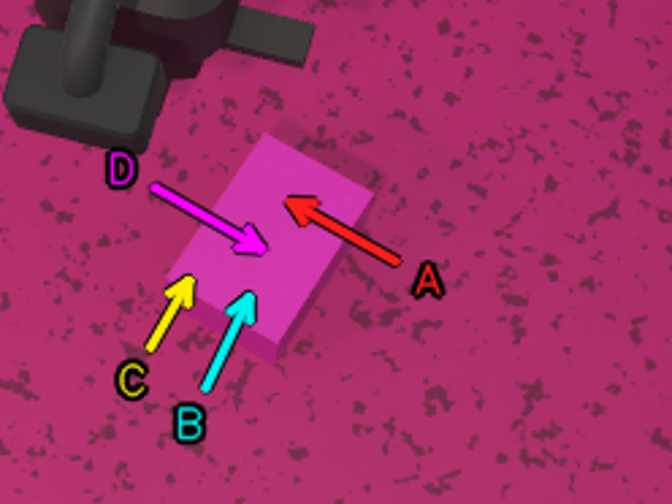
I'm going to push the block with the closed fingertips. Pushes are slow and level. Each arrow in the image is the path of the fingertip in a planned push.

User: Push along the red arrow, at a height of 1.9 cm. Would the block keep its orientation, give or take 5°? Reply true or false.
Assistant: false

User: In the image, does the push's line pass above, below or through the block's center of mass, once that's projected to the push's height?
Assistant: Above it

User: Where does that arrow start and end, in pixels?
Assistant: From [396, 261] to [290, 202]
